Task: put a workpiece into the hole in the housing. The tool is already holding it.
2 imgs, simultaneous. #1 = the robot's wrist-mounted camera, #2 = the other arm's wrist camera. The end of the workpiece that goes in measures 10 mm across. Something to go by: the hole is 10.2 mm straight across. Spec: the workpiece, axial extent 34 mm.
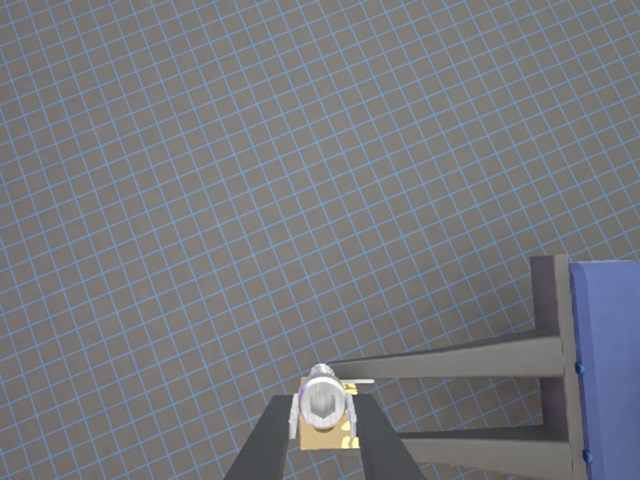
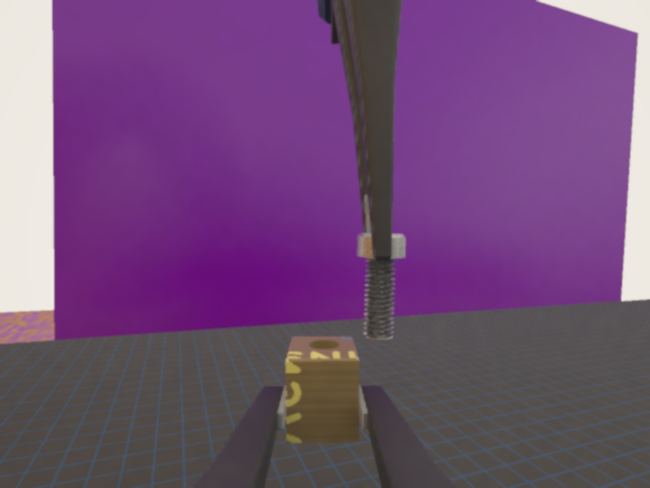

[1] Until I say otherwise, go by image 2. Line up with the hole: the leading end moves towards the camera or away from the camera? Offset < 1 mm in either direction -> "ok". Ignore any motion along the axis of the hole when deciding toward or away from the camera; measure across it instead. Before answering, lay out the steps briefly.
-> Image 2: leading end at (378, 336), hole at (324, 344)
Image 1: leading end at (321, 376), hole at (323, 420)
Let g be the gap along the axis, d the offset away from image 2's camera, and s the offset to the right in image 2
s ≈ 17.8 mm
In image 2 it looks 2.4 mm out along the axis: 0.96 g + 0.29 d - 0.02 s = 2.4
In image 1 it looks -0.5 mm across the axis (right is positive): -1.0 d + 0.06 s = -0.5
Solving: g = 2.4 mm, d = 1.6 mm
Answer: Towards
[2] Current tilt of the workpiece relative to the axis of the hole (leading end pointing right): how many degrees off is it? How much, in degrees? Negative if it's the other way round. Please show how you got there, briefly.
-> Leading end at (378, 336)
20 mm back along its center line: (380, 276)
If it were straight, that would be at (378, 276)
The difference has a component of 1.6 px right
At about 3.08 px/mm, that's 1.6 / 3.08 = 0.5 mm
Its rear end leans asin(0.5 / 20) = 1° that way, so its leading end points left
Answer: -1
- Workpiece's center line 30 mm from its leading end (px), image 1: (322, 400)
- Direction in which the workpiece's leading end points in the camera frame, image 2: [-0.02, 1.00, 0.06]
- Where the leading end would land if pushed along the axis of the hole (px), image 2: (378, 344)
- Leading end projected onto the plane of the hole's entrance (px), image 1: (321, 374)
